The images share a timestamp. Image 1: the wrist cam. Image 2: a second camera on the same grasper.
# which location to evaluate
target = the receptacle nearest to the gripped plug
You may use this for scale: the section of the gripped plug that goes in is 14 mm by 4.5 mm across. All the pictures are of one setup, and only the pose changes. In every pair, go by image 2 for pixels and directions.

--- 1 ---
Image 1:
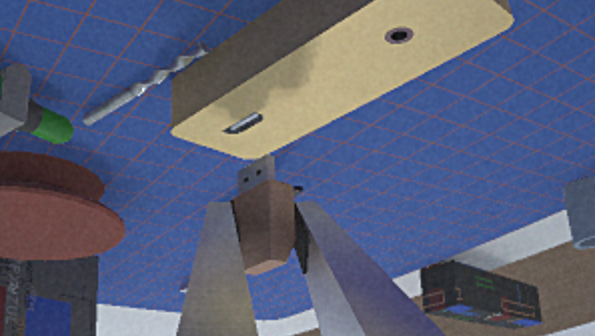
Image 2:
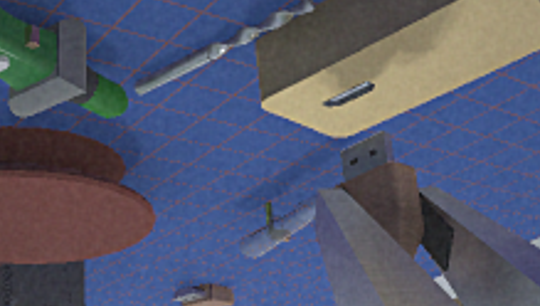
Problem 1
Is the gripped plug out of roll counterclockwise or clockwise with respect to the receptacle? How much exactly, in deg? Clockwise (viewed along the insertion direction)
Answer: Counterclockwise, 5°

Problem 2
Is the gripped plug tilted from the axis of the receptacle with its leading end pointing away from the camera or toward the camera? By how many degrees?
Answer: 0°

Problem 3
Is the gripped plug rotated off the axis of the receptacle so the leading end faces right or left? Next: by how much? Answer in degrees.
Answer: 0°

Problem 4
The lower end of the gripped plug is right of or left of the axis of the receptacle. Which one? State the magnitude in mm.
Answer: Right, 2.4 mm

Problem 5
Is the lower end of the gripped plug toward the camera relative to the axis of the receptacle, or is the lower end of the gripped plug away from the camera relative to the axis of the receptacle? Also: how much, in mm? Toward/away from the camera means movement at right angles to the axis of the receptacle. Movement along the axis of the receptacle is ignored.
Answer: Away, 3.6 mm

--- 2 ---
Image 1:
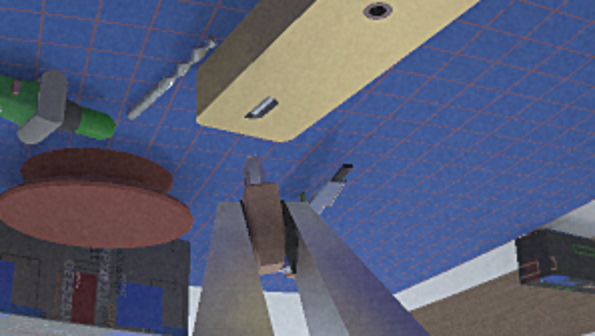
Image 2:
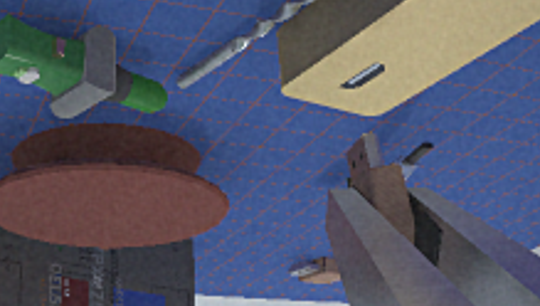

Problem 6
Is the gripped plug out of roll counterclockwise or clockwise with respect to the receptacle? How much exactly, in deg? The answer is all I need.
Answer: Counterclockwise, 24°

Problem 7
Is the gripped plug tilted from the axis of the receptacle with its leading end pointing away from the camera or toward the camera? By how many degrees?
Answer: Toward, 7°

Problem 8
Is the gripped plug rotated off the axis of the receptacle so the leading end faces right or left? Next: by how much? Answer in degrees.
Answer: Left, 7°

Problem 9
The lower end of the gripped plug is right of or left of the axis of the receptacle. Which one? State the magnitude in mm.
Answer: Left, 2.4 mm

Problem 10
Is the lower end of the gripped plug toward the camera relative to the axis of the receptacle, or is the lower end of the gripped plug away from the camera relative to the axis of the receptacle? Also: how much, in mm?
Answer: Toward, 4.1 mm
